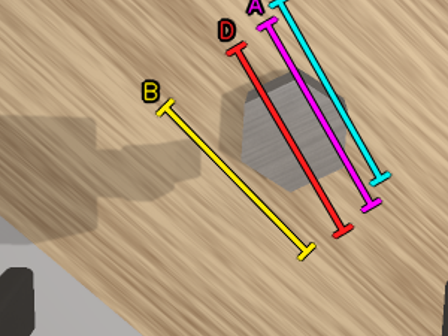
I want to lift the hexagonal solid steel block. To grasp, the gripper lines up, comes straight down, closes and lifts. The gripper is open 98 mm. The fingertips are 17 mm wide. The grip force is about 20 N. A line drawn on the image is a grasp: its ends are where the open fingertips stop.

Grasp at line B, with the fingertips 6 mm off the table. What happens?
The fingers miss it, and close on air.
